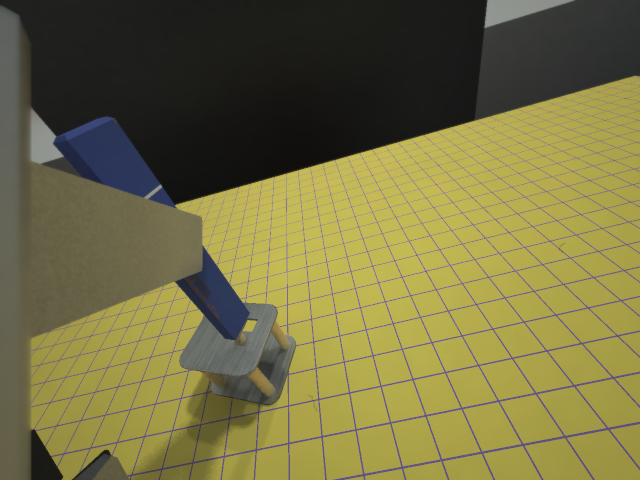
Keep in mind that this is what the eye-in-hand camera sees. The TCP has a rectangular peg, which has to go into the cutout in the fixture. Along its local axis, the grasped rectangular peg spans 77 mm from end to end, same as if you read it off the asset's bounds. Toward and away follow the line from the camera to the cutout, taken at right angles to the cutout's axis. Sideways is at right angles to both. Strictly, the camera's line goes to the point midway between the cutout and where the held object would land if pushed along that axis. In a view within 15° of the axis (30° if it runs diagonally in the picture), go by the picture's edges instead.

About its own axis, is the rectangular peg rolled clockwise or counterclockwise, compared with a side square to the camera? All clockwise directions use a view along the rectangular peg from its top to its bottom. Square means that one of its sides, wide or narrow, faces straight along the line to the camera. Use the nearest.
Counterclockwise

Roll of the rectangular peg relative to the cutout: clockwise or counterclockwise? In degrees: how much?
2° clockwise

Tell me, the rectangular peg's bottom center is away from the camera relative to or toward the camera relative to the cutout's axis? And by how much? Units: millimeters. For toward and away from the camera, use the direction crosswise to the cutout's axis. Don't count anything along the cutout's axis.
8 mm toward
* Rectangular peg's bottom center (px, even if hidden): (238, 326)
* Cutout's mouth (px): (245, 331)
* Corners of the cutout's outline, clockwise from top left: (246, 318), (257, 319), (245, 346), (233, 344)
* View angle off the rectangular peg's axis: 44°
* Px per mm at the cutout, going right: 2.5
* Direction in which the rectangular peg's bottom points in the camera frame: [0.24, 0.74, 0.63]
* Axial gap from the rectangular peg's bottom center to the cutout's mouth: 13 mm
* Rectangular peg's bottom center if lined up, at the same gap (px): (232, 314)
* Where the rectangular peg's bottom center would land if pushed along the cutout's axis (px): (252, 344)
